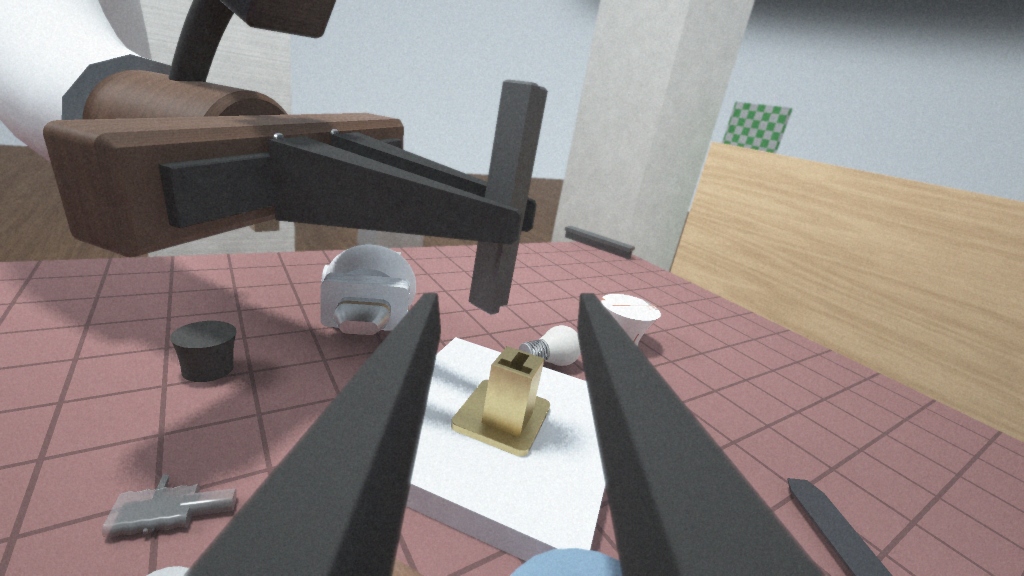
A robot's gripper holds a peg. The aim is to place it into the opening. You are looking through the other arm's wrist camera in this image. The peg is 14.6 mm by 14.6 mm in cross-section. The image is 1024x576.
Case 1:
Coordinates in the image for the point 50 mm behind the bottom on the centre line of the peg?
[511, 194]

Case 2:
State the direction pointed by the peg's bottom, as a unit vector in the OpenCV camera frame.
[-0.18, 0.92, 0.34]

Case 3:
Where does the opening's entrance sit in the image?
[518, 360]

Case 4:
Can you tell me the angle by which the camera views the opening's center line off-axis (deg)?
59°

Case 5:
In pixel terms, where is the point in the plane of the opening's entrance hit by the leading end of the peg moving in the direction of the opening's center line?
[485, 346]

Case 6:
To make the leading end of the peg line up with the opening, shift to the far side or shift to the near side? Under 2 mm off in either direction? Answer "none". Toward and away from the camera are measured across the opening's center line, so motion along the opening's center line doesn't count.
Near side

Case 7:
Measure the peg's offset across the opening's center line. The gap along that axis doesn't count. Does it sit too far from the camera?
Yes.

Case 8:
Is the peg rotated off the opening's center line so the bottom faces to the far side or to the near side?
Near side

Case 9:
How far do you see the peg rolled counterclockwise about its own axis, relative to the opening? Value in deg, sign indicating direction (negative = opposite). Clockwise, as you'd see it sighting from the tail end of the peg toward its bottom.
-25

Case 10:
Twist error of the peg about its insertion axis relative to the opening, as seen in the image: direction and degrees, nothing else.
clockwise 25°

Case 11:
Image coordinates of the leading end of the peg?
[491, 307]

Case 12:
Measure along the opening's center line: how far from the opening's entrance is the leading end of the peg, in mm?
20.2 mm

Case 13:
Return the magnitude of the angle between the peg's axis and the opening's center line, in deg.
3°
